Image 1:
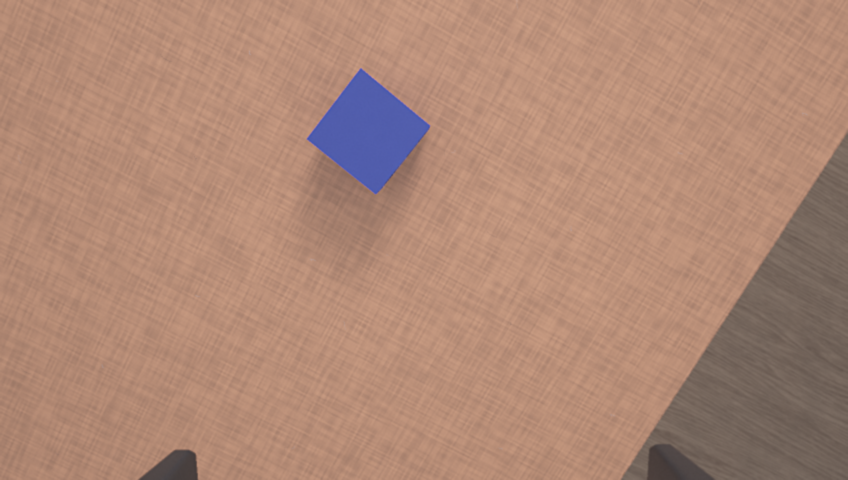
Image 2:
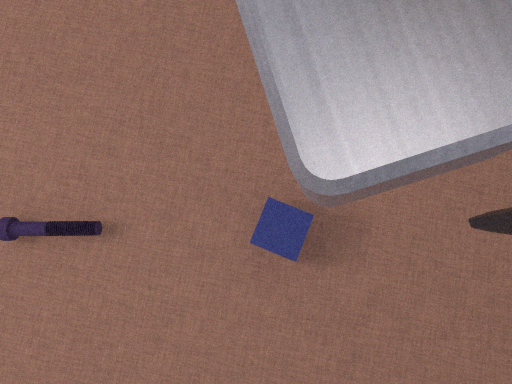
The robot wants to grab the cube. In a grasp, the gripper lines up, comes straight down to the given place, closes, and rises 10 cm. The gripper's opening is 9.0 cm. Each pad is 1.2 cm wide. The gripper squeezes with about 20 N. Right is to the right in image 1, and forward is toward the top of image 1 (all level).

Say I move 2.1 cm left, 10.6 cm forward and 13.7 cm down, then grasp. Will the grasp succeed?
No.

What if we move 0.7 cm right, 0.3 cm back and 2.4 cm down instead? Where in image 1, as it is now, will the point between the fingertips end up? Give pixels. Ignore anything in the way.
[450, 426]

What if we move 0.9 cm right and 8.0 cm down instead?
[448, 336]

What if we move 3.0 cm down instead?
[422, 402]

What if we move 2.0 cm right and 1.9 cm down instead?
[506, 423]
